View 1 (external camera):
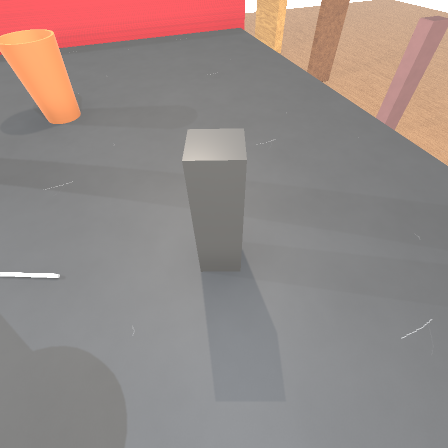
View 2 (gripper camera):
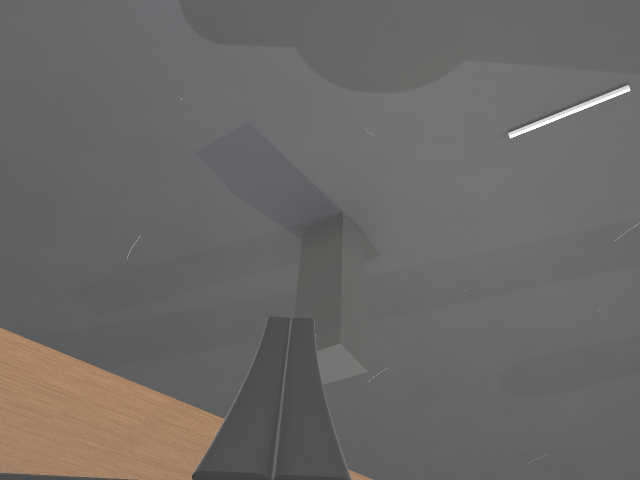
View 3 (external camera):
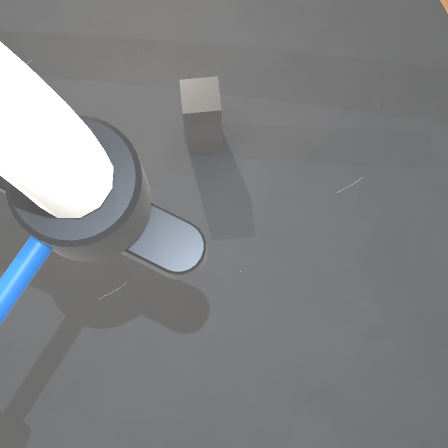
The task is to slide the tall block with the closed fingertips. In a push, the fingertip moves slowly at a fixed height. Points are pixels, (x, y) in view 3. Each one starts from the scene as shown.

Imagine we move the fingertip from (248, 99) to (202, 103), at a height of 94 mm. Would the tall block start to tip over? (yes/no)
yes

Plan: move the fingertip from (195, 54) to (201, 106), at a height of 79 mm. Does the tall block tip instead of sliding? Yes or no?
Yes
